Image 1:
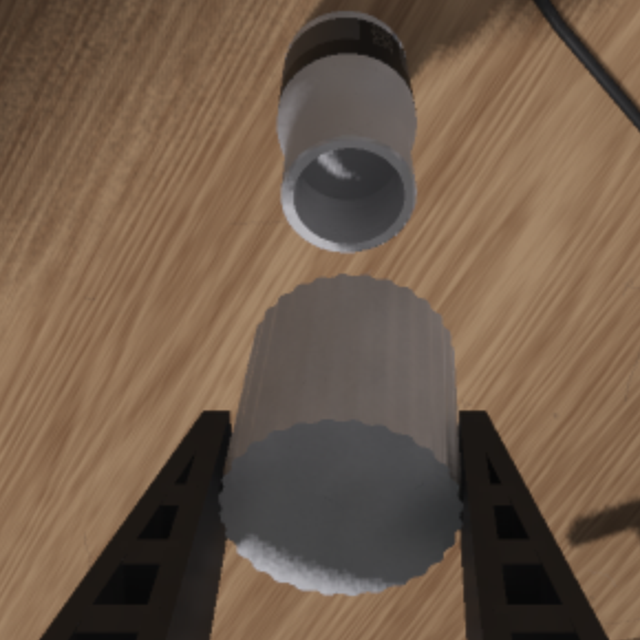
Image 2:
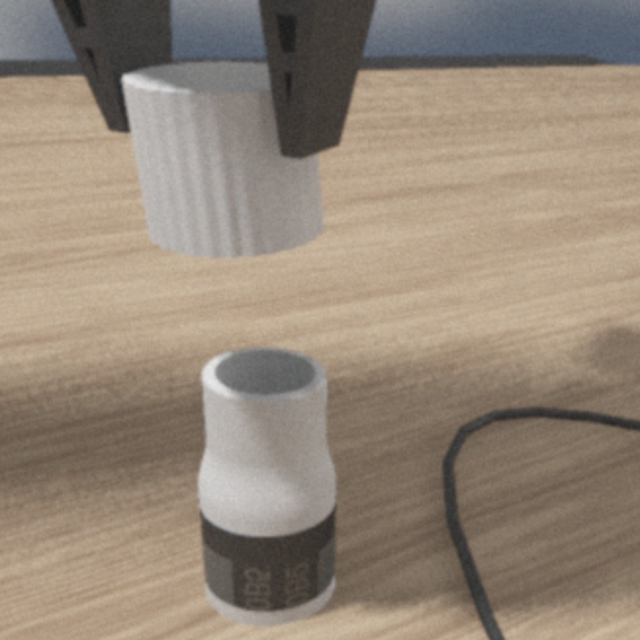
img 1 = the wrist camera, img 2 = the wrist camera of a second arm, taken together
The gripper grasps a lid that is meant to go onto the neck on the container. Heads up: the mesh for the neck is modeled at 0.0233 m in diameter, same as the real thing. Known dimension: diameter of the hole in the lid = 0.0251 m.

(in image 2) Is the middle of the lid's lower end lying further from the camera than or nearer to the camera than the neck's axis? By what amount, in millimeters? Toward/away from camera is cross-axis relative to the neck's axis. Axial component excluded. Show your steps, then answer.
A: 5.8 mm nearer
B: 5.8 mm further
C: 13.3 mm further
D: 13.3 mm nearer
Image 2: leading end at (238, 230), neck at (265, 371)
Image 1: leading end at (353, 355), neck at (349, 197)
Let g be the gap along the axis, d the offset away from image 2's camera, and s the offset to the right in image 2
s ≈ -3.9 mm
In image 2 it looks 24.1 mm out along the axis: 0.89 g + 0.45 d + 0.01 s = 24.1
In image 1 it looks 22.1 mm out along the axis: 0.54 g - 0.7 d - 0.46 s = 22.1
Solving: g = 30.1 mm, d = -5.8 mm
So: A
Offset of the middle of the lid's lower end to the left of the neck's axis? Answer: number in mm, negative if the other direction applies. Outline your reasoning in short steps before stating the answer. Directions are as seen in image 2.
Leading end at (238, 230), neck at (265, 371)
Gap along the axis ≈ 29.9 mm
Pushed straight on, it lands at (244, 385)
Its miss has a component of 21.3 px to the left
Scale that way ≈ 5.45 px/mm
Offset = 21.3 / 5.45 = 3.9 mm
So: +3.9
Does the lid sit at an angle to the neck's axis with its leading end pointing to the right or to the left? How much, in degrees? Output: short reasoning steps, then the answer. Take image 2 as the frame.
Leading end at (238, 230)
20 mm back along its center line: (223, 107)
If it were straight, that would be at (233, 108)
The difference has a component of 10.3 px to the left
At about 6.54 px/mm, that's 10.3 / 6.54 = 1.6 mm
Its back end leans asin(1.6 / 20) = 5° that way, so its leading end points to the right
So: Right, 5°
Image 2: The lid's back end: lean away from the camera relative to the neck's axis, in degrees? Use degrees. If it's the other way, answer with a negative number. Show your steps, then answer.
Leading end at (238, 230)
20 mm back along its center line: (223, 107)
If it were straight, that would be at (233, 108)
The difference has a component of 0.8 px further from the camera
At about 1.43 px/mm, that's 0.8 / 1.43 = 0.6 mm
Its back end leans asin(0.6 / 20) = 2° that way, so its leading end points nearer to the camera
So: +2
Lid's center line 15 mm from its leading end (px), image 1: (346, 443)
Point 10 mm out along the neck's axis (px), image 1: (350, 231)
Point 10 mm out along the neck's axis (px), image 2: (264, 323)
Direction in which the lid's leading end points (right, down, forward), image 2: [-0.03, 0.85, 0.52]
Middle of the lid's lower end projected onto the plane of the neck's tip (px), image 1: (349, 231)
